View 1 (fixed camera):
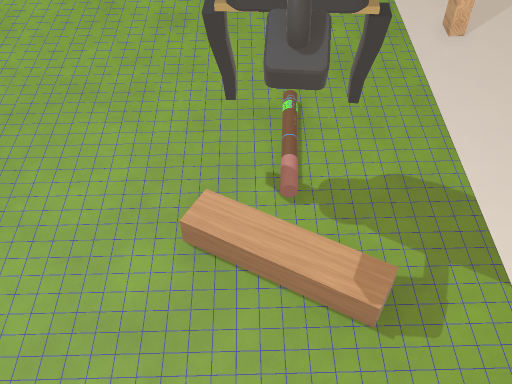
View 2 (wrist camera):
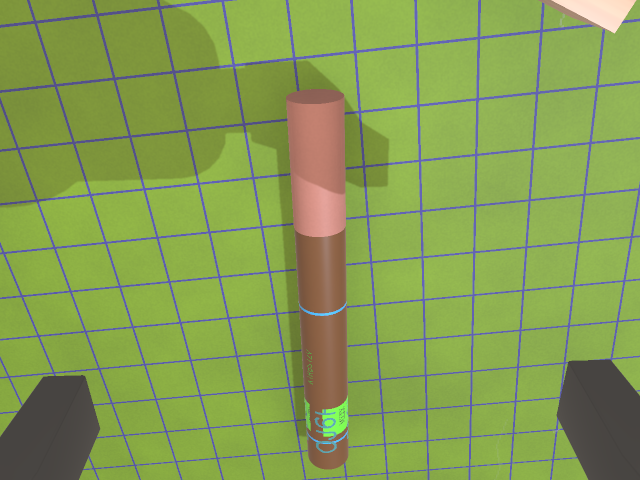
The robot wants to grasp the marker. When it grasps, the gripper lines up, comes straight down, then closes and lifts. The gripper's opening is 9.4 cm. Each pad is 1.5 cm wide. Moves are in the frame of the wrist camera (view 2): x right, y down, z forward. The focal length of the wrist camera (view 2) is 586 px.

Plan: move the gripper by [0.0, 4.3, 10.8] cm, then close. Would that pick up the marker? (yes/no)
yes

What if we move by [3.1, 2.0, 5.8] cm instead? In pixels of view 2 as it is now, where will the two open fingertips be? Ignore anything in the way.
[272, 418] and [586, 408]

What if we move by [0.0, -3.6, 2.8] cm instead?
[136, 228] and [515, 216]

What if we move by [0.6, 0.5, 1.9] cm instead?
[149, 402] and [552, 390]

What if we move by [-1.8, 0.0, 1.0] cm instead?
[27, 390] and [458, 377]
